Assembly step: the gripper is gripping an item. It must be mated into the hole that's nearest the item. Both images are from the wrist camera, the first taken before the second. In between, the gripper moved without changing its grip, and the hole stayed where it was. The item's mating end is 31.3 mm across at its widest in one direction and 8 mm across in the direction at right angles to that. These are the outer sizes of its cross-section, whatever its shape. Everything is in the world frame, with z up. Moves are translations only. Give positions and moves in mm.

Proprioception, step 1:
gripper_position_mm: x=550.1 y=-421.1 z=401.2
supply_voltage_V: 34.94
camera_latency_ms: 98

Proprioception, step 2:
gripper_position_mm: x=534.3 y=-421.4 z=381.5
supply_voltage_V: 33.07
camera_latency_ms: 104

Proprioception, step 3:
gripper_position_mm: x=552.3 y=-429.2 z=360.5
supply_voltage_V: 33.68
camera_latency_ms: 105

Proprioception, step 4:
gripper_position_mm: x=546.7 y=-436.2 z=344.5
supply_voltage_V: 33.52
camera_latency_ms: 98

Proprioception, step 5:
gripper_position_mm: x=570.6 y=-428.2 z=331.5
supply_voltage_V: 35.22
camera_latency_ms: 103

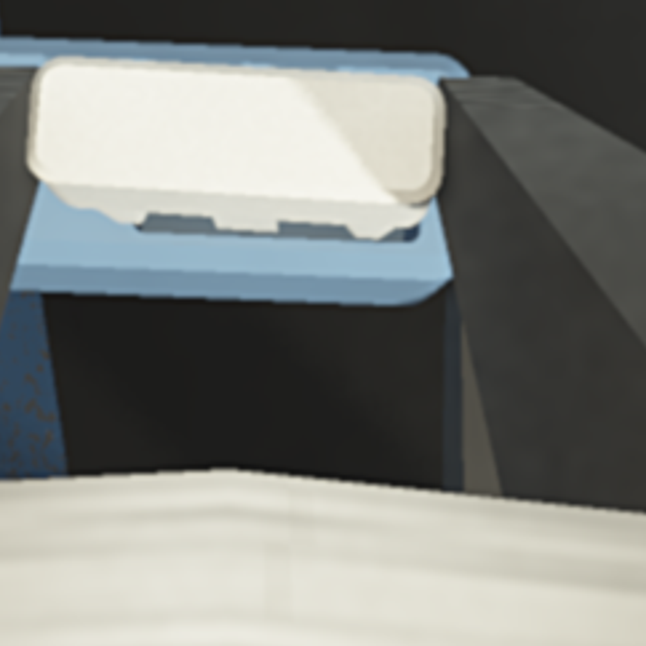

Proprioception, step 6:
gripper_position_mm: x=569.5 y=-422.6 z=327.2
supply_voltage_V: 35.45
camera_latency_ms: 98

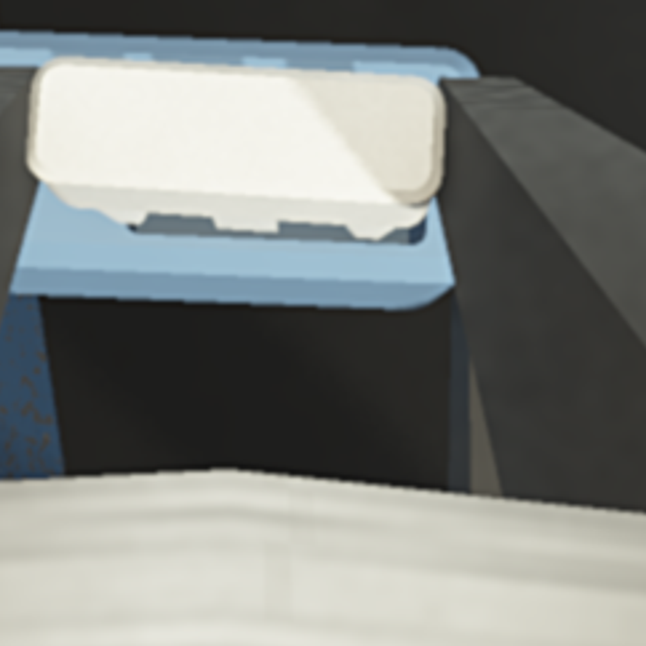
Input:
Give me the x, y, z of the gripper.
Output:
x=569.5 y=-422.6 z=327.2
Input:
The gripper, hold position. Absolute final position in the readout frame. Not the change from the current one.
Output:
x=569.5 y=-422.6 z=327.2
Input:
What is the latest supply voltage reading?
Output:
35.45 V
